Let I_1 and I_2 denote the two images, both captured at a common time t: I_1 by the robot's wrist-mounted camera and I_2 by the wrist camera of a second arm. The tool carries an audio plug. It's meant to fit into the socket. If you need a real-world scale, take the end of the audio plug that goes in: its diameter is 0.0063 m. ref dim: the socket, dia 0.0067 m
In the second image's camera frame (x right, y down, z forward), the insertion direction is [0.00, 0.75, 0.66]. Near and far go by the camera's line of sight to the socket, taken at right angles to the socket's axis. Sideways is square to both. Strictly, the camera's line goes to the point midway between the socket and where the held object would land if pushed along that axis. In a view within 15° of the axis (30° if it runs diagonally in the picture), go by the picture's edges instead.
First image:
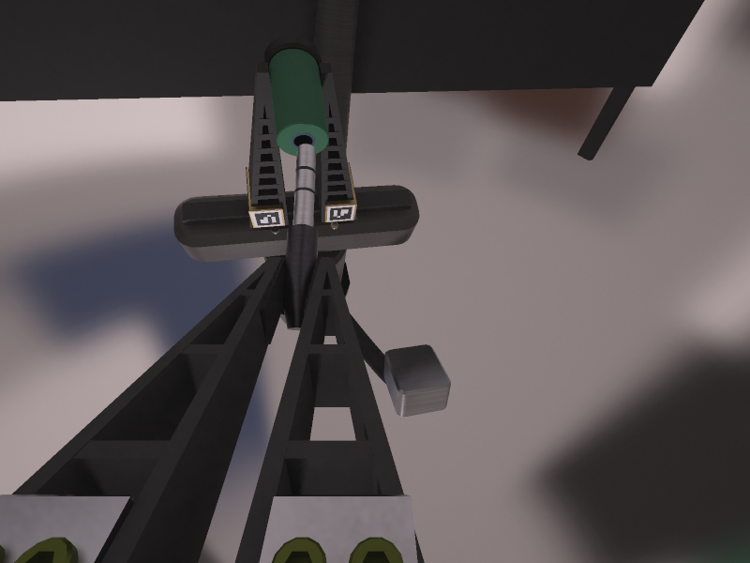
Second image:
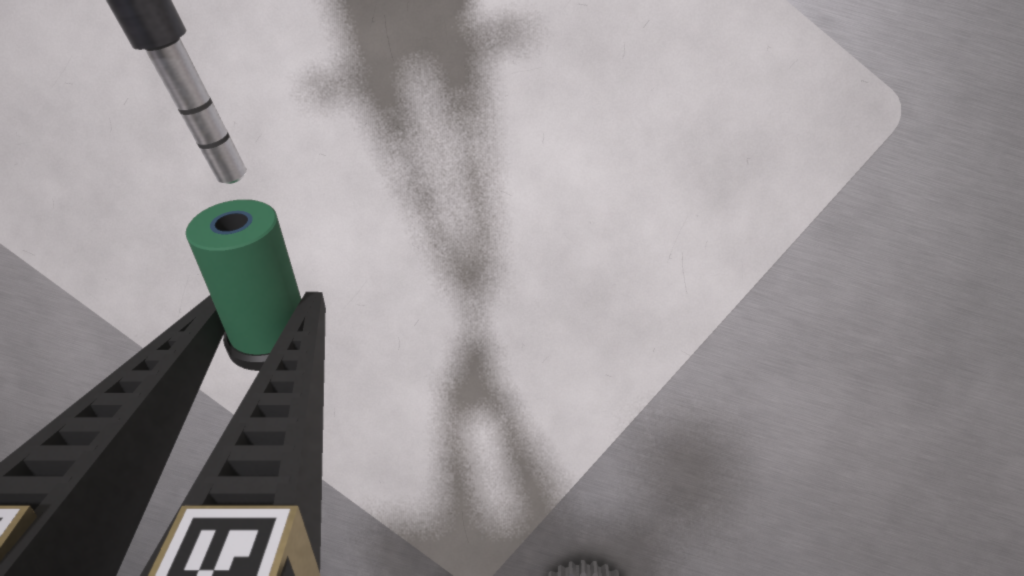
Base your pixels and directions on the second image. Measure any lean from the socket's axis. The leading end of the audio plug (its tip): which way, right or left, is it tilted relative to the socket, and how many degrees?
Right, 9°
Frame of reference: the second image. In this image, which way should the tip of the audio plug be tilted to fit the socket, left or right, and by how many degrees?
Left, 9 degrees
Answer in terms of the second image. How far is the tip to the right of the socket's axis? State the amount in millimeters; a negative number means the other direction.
3.3
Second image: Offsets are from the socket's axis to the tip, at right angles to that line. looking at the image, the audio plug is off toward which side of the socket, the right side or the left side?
the right side
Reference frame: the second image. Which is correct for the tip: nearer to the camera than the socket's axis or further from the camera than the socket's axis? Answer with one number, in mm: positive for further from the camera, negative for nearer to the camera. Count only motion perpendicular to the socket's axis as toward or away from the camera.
5.1
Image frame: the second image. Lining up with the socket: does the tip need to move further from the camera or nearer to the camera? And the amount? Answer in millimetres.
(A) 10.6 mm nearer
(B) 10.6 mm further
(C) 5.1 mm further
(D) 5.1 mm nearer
D
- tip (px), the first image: (306, 147)
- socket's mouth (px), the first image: (303, 141)
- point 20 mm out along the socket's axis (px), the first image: (309, 191)
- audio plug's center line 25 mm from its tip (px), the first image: (303, 216)
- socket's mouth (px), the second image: (231, 222)
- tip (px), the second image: (233, 178)
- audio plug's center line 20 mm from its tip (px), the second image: (187, 89)
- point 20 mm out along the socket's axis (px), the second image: (201, 136)
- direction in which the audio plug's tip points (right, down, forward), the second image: [0.15, 0.72, 0.67]
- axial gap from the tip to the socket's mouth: 7.1 mm
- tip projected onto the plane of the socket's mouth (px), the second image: (243, 206)
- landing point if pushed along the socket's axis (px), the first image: (304, 129)
